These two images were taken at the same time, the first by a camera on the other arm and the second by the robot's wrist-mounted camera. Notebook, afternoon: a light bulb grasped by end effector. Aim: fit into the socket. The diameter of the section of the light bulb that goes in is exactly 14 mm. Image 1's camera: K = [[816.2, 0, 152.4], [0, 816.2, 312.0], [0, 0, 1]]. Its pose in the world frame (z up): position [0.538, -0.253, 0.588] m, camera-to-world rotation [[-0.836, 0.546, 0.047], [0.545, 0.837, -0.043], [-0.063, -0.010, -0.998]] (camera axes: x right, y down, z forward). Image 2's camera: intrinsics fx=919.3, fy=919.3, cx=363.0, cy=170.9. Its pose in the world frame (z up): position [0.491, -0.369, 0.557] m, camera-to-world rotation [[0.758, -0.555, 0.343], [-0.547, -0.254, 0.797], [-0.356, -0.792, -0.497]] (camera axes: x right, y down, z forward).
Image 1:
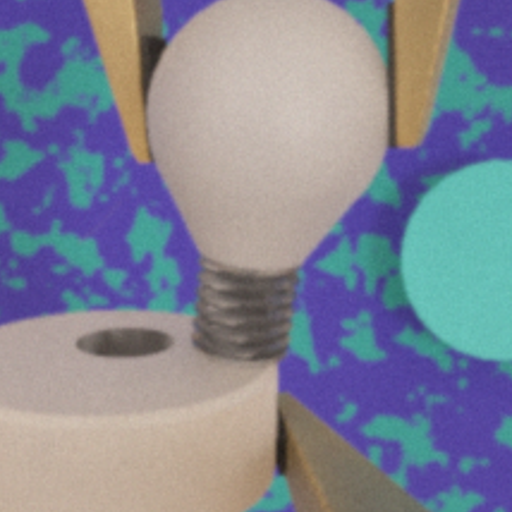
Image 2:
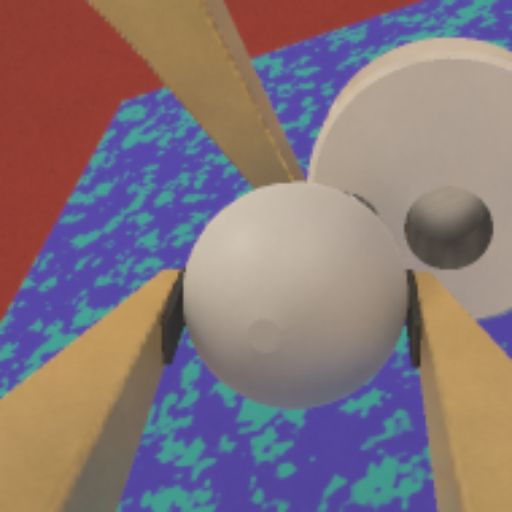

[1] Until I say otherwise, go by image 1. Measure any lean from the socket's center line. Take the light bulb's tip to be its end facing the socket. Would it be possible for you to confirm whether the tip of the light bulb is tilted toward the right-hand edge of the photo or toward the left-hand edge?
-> It is tilted toward the left-hand edge.

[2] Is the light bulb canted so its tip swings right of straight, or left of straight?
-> Left

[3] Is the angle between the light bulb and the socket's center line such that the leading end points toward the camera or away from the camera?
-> away

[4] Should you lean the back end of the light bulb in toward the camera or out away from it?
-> away

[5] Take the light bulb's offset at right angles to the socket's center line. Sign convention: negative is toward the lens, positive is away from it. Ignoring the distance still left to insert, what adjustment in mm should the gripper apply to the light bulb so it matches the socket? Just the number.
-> 6.5

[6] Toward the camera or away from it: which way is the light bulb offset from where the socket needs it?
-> Toward
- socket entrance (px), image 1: (125, 341)
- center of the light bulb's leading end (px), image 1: (239, 348)
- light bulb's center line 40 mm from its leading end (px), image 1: (275, 47)
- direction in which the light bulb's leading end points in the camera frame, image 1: [-0.07, 0.93, 0.37]
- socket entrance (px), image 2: (448, 228)
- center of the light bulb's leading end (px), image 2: (344, 230)
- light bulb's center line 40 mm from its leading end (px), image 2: (279, 316)
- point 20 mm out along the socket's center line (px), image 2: (453, 274)
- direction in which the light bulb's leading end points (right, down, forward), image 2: [0.18, -0.21, 0.96]
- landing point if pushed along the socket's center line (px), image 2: (344, 228)
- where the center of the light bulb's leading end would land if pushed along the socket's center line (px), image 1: (239, 355)

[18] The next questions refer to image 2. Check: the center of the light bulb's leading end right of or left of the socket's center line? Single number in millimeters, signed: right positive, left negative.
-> -17.4

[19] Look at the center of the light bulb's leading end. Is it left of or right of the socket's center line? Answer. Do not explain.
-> left
